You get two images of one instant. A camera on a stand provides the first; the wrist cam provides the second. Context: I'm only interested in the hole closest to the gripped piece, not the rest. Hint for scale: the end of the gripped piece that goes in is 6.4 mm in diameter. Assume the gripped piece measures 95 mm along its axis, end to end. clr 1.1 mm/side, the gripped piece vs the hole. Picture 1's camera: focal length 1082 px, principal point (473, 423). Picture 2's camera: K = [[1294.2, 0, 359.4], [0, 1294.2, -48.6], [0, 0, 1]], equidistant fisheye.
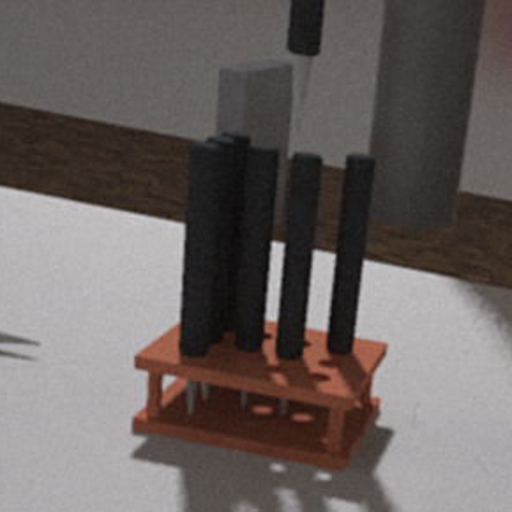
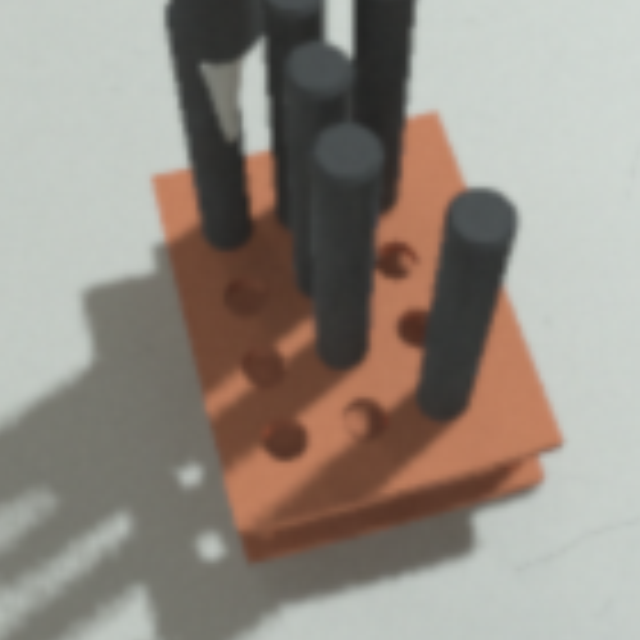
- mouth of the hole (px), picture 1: (276, 369)
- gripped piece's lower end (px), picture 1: (296, 129)
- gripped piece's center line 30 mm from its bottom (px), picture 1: (305, 29)
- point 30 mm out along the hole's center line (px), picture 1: (284, 285)
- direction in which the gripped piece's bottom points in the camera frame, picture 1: [-0.15, 0.91, 0.38]
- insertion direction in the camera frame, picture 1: [-0.15, 0.91, 0.38]
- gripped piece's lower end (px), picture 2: (231, 136)
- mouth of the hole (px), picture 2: (264, 366)
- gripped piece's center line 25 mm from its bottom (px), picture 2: (218, 22)
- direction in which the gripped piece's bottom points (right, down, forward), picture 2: [-0.02, 0.64, 0.77]
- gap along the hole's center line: 82 mm
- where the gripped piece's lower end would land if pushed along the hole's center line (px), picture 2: (260, 365)
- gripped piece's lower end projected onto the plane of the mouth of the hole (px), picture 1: (274, 369)

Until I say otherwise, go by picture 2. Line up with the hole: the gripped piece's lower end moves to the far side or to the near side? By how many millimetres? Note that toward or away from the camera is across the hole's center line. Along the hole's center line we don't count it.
0 mm

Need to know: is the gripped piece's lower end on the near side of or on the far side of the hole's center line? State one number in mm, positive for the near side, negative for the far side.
0

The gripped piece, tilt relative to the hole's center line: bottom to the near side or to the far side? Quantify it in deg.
0 degrees

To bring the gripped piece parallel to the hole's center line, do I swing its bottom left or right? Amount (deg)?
0 degrees
